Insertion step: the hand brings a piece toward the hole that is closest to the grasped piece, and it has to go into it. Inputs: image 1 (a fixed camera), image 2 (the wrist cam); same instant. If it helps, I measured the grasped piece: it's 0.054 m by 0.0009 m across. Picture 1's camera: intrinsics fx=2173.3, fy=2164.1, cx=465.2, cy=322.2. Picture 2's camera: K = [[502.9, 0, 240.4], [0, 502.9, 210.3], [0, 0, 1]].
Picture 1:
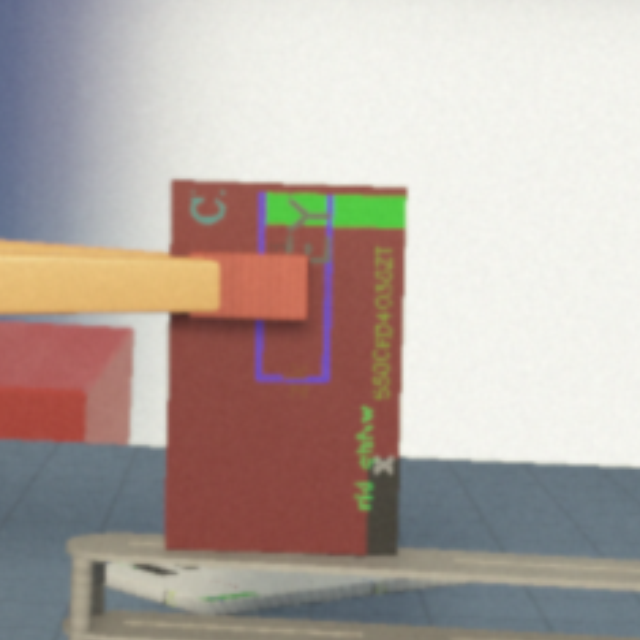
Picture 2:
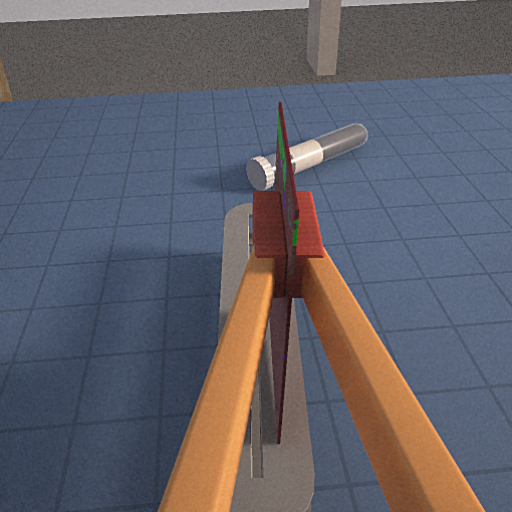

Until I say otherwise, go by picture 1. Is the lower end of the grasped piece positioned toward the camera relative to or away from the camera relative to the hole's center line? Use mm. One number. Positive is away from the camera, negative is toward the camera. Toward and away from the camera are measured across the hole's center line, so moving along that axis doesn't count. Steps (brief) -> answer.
Picture 1: lower end at [281, 552], hole at [246, 549]
Picture 2: lower end at [273, 369], hole at [255, 392]
Let g be the gap along the axis, d the offset away from picture 1's camera, and s the offset to the right in picture 1
s ≈ 8.1 mm
In picture 1 it looks -0.5 mm out along the axis: 0.98 g + 0.18 d = -0.5
In picture 2 it looks 6.5 mm across the axis (right is positive): -1.0 d - 0.08 s = 6.5
Solving: g = 0.8 mm, d = -7.1 mm
Answer: -7.1
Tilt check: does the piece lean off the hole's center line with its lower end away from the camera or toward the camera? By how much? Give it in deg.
Away, 1°
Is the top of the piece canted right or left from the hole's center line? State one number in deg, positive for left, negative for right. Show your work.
Lower end at [281, 552]
50 mm back along its center line: [286, 339]
If it were straight, that would be at [291, 338]
The difference has a component of 5.8 px left
At about 4.37 px/mm, that's 5.8 / 4.37 = 1.3 mm
Its top leans asin(1.3 / 50) = 1° that way, so its lower end points right
Answer: 1
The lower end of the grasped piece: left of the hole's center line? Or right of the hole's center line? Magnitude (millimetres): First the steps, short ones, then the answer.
Lower end at [281, 552], hole at [246, 549]
Gap along the axis ≈ 0.8 mm
Pushed straight in, it lands at [280, 556]
Its miss has a component of 35.0 px right
Scale that way ≈ 4.31 px/mm
Offset = 35.0 / 4.31 = 8.1 mm
Answer: Right, 8.1 mm
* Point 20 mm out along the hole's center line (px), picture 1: [250, 465]
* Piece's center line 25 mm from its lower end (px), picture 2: [276, 318]
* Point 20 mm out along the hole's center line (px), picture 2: [254, 351]
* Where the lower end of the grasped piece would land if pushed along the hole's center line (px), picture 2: [273, 370]
